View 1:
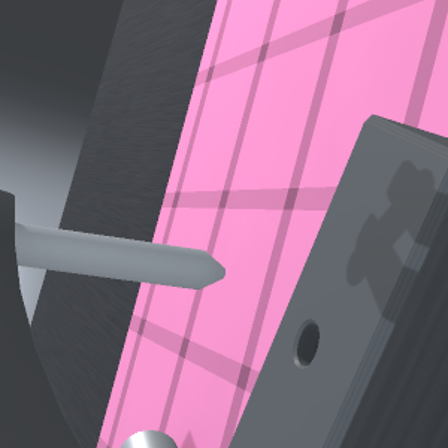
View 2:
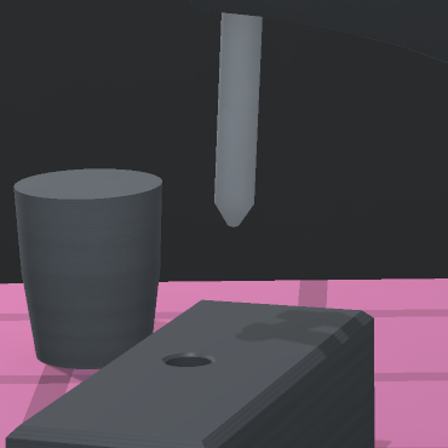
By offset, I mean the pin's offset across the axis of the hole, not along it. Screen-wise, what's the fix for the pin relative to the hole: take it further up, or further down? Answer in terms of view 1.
Take it further down on the screen.
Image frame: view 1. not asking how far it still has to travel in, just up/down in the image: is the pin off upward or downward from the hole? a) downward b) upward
b
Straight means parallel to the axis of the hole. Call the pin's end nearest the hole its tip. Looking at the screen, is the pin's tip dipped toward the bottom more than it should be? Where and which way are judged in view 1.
No
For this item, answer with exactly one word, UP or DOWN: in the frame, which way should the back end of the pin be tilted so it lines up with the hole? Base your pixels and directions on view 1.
UP
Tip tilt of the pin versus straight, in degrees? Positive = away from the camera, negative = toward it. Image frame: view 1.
+4°
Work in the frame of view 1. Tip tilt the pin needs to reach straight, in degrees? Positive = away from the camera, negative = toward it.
-4°
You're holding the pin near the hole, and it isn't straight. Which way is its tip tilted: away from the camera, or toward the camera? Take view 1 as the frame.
away
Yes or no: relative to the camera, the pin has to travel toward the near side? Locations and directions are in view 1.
No
